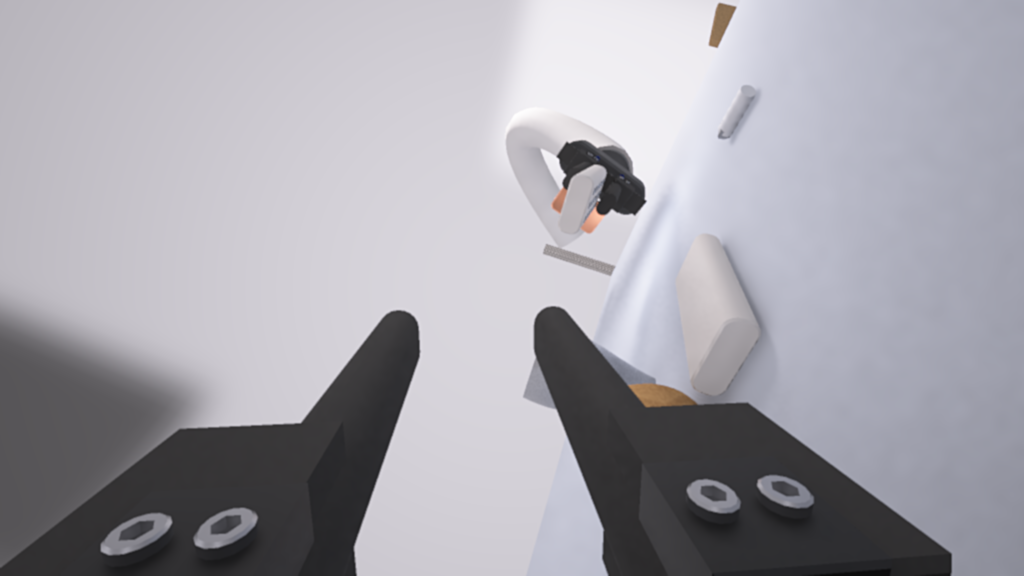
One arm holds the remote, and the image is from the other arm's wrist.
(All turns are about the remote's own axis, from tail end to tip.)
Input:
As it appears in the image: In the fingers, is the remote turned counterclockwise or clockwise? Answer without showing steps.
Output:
Counterclockwise

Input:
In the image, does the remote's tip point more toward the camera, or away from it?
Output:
Toward

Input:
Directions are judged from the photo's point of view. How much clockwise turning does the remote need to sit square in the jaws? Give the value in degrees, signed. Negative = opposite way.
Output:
19

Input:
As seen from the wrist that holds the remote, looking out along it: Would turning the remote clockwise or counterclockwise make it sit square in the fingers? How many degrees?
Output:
Counterclockwise, 19 degrees
